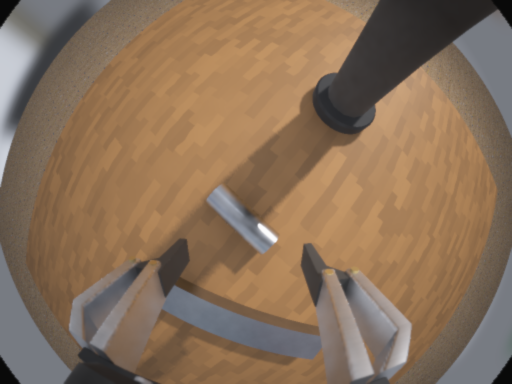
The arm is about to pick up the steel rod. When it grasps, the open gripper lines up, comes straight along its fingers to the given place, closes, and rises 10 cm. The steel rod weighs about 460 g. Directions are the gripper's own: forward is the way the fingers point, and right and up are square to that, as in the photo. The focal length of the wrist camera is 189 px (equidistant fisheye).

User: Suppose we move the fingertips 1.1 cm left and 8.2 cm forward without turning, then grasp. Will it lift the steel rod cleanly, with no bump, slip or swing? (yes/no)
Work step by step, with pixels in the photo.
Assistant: Open fingertips: [204, 215] and [277, 218]
Their height above the table: 0.9 cm
Way in: clear.
The fingers overlap it by 2.5 cm from their tips.
Width at the pads: 5.5 cm
Once gripped, the pads press on it about 5° from head-on.
Weight: about 460 g
Center of mass: [242, 218]
The pads can hold that.
Answer: yes

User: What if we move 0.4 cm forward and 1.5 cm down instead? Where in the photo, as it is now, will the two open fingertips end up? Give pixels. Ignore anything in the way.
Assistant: [192, 264] and [298, 269]

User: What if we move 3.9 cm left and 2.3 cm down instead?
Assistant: [150, 268] and [246, 279]

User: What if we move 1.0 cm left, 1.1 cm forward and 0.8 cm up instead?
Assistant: [180, 233] and [287, 238]

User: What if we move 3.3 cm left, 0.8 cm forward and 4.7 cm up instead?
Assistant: [147, 184] and [256, 186]

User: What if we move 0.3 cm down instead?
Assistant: [188, 253] and [301, 258]

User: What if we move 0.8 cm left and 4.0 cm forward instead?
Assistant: [195, 229] and [284, 232]

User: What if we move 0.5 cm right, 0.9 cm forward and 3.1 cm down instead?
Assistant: [202, 277] and [301, 281]
